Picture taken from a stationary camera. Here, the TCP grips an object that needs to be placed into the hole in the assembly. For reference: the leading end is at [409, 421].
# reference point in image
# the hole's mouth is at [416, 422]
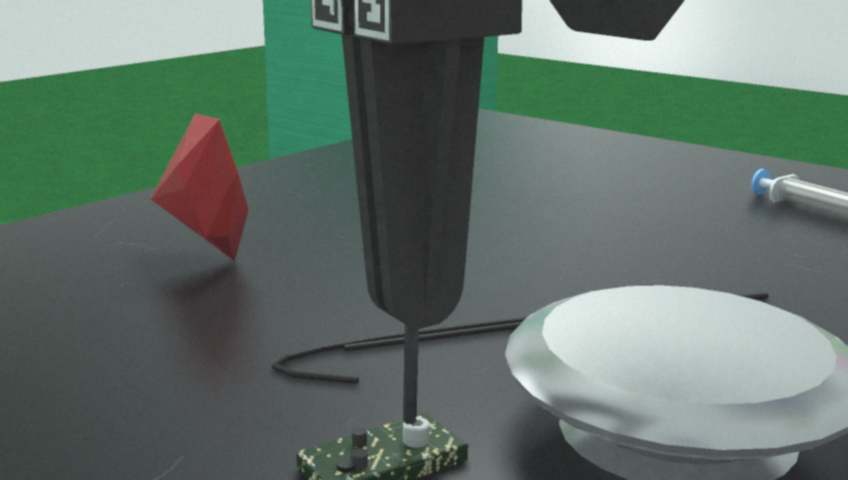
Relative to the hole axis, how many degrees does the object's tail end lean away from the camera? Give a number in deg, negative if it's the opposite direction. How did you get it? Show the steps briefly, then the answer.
Leading end at [409, 421]
20 mm back along its center line: [411, 357]
If it were straight, that would be at [409, 356]
The difference has a component of 1.0 px toward the camera
At about 1.59 px/mm, that's 1.0 / 1.59 = 0.6 mm
Its tail end leans asin(0.6 / 20) = 2° that way, so its leading end points away from the camera
Answer: -2

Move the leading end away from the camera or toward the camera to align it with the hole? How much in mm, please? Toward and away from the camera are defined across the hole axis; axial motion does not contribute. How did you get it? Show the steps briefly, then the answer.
Leading end at [409, 421], hole at [416, 422]
Gap along the axis ≈ 2.0 mm
Pushed straight in, it lands at [409, 428]
Its miss has a component of 5.5 px toward the camera
Scale that way ≈ 1.77 px/mm
Offset = 5.5 / 1.77 = 3.1 mm
Answer: 3.1 mm away

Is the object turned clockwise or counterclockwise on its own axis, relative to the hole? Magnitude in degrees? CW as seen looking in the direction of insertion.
Unclear from this view: probably between 24° clockwise and 10° counterclockwise. I'd look again from closer, or from another side.

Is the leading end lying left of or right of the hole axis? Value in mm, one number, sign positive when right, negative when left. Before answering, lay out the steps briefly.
Leading end at [409, 421], hole at [416, 422]
Gap along the axis ≈ 2.0 mm
Pushed straight in, it lands at [409, 428]
Its miss has a component of 6.7 px left
Scale that way ≈ 3.57 px/mm
Offset = 6.7 / 3.57 = 1.9 mm
Answer: -1.9

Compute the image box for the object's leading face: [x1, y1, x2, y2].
[403, 418, 416, 425]

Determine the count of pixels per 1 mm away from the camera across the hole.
1.7

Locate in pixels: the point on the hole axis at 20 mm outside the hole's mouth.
[416, 358]

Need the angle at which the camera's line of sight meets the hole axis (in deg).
61

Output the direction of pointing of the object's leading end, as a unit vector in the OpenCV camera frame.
[-0.02, 0.94, 0.34]

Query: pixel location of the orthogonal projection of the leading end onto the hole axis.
[416, 416]
